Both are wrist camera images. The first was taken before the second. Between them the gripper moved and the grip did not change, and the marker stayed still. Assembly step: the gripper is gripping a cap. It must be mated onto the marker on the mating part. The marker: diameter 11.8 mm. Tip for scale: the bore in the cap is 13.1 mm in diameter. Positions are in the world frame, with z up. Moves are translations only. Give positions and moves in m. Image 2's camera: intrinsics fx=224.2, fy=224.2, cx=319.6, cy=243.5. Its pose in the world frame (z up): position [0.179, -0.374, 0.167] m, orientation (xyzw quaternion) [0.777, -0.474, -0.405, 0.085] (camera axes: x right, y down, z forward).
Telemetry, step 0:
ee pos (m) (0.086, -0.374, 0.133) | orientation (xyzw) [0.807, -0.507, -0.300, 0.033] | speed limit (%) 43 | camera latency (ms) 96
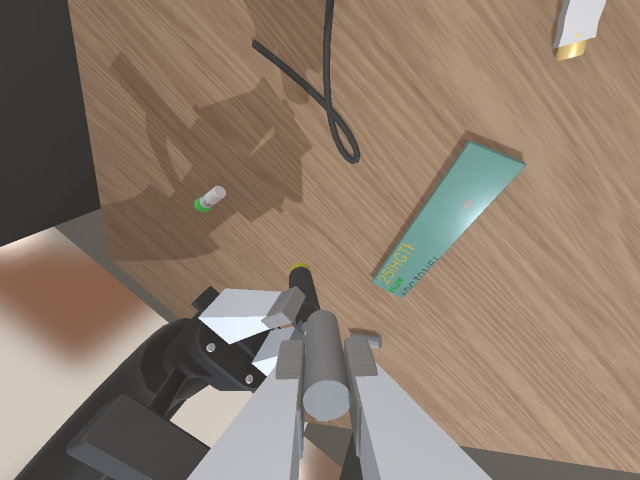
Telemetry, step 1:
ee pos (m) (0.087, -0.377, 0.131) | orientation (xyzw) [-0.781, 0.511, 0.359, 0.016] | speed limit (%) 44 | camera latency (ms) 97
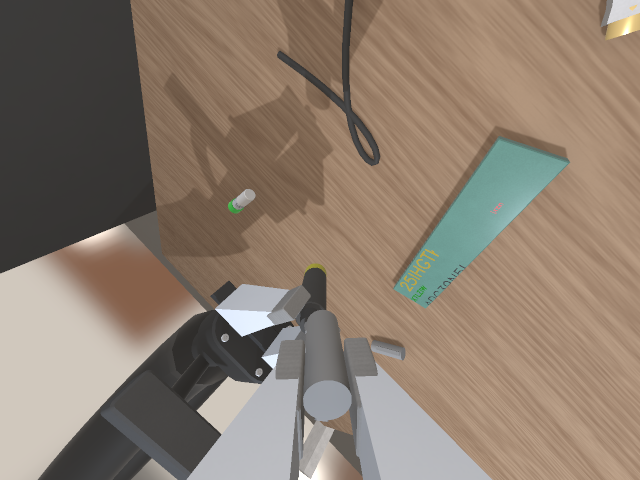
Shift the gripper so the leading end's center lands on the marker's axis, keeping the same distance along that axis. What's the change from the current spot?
(-0.007, 0.002, 0.006)
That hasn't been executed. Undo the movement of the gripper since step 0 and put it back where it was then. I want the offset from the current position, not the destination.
(-0.001, 0.003, 0.002)
